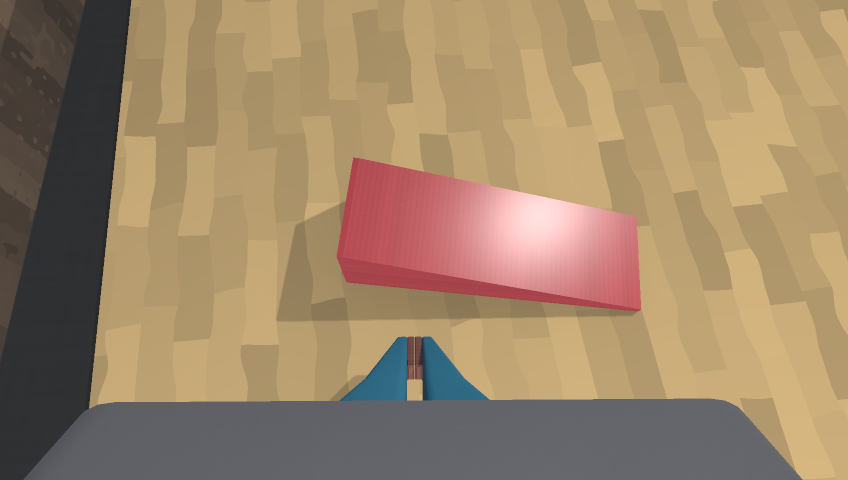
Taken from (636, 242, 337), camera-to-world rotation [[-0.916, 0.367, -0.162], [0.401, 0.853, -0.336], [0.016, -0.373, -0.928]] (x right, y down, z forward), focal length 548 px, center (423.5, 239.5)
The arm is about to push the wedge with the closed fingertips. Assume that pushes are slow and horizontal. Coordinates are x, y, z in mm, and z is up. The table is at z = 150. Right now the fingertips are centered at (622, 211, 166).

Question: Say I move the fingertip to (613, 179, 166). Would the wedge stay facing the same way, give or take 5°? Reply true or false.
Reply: false

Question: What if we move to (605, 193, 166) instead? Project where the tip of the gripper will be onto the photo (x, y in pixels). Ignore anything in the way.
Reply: (441, 270)

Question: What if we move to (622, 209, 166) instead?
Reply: (412, 337)
